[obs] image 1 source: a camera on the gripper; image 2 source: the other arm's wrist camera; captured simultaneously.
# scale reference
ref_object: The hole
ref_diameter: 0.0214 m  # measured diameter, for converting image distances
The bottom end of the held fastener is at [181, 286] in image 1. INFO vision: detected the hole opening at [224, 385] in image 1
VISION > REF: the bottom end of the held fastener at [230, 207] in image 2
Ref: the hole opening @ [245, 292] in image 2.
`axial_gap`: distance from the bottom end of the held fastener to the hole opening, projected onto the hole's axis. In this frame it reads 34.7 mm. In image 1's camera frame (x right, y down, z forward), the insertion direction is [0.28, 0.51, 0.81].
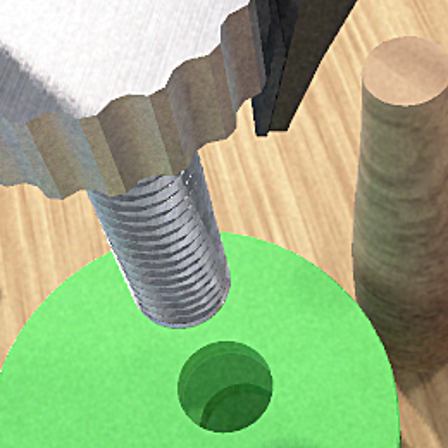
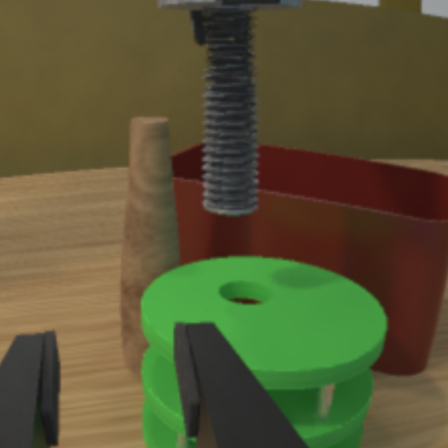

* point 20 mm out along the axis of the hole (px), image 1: [208, 351]
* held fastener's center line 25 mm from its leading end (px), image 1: [159, 222]
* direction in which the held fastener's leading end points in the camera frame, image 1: [0.24, 0.54, 0.81]
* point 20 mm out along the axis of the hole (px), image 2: [249, 243]
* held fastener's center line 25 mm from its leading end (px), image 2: [231, 138]
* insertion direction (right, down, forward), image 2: [0.02, 0.88, 0.48]
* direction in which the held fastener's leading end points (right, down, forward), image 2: [0.04, 0.89, 0.44]
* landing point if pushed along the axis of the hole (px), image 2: [226, 295]
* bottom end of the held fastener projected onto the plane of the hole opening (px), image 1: [212, 352]
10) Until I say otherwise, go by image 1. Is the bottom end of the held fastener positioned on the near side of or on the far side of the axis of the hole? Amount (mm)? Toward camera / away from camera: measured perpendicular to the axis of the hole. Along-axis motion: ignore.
8.5 mm to the far side
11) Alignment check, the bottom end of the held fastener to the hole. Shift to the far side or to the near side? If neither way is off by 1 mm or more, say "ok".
near side
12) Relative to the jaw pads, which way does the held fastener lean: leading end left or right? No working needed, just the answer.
right
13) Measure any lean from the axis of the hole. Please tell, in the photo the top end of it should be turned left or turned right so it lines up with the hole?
left
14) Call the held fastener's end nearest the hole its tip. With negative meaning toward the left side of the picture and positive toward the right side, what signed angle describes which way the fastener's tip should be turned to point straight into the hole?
+3°
